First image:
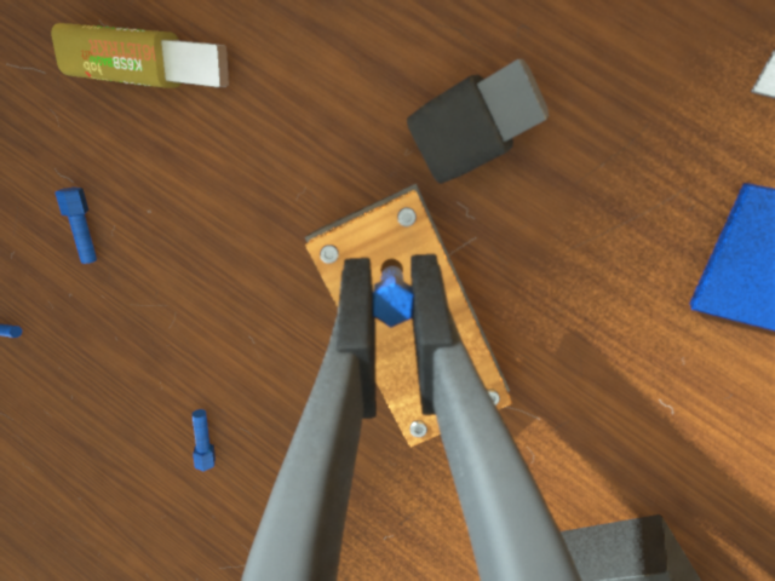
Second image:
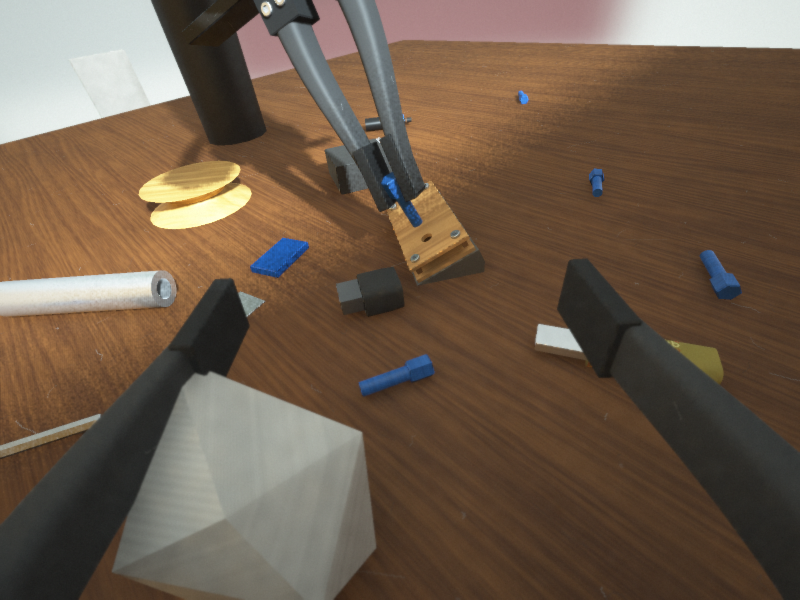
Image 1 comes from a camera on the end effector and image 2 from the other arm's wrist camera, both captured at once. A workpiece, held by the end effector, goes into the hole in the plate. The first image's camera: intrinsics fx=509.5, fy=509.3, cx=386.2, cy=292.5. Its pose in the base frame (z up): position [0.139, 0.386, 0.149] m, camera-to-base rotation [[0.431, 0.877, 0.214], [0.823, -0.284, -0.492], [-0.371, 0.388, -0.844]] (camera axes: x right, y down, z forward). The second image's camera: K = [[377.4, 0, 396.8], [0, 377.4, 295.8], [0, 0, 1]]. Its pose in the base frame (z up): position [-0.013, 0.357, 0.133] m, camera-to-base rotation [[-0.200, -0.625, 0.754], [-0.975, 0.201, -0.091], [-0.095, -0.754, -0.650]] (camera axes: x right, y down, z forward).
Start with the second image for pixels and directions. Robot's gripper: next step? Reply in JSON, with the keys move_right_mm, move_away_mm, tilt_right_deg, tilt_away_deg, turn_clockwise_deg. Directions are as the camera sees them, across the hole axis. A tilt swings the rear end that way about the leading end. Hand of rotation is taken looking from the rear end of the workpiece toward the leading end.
{"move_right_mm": 0.0, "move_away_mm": 0.1, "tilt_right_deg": 0, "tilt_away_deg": 1, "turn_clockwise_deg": 0}
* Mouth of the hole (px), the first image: x=391, y=269
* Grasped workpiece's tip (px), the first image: x=392, y=277
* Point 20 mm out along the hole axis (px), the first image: x=392, y=284
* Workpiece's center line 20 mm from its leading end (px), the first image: x=392, y=294
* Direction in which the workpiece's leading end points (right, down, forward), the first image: [0.01, -0.23, 0.97]
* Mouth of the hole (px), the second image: x=426, y=237
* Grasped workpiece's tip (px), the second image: x=417, y=223
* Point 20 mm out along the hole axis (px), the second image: x=410, y=211
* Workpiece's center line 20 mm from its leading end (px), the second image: x=400, y=195
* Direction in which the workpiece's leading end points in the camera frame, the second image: [0.48, 0.60, 0.64]
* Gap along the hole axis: 11.3 mm
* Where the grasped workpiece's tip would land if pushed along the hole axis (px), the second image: x=426, y=237
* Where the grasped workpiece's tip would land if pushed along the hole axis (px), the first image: x=391, y=269
